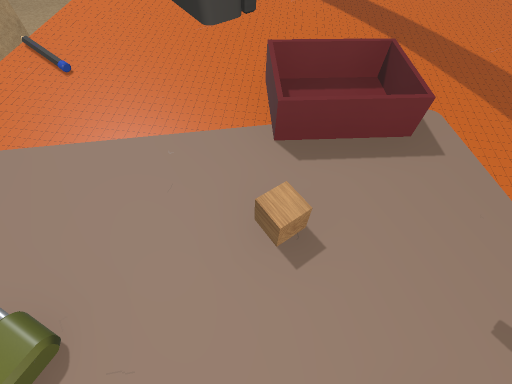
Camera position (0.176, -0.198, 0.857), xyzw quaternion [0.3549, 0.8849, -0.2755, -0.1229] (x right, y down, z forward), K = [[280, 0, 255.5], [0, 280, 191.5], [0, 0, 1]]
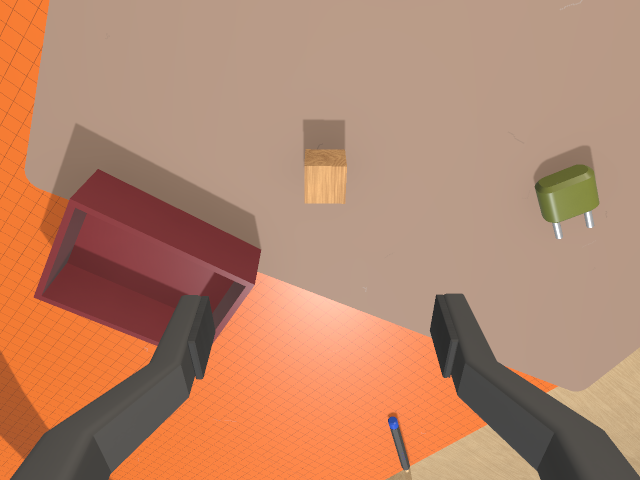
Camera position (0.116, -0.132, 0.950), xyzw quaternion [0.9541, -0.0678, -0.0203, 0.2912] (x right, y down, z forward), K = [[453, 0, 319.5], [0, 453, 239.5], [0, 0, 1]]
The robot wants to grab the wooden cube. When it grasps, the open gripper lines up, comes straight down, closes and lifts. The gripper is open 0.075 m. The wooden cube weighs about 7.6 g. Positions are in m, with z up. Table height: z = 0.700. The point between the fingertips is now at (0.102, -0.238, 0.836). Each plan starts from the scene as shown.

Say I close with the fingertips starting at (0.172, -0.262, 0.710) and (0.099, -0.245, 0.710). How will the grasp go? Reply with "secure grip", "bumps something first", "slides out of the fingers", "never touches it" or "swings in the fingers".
bumps something first

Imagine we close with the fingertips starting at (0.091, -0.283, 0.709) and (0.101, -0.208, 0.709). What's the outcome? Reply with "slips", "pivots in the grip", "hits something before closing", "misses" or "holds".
holds

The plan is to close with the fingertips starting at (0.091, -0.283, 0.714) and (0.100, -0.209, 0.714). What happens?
It's held firmly, and lifts cleanly.

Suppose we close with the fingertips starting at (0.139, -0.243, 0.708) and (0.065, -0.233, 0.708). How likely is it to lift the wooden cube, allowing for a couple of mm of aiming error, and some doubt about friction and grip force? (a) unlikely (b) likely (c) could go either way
b

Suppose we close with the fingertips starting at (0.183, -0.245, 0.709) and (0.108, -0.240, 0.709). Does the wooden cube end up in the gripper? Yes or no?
No

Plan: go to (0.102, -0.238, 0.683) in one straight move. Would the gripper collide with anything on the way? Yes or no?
Yes
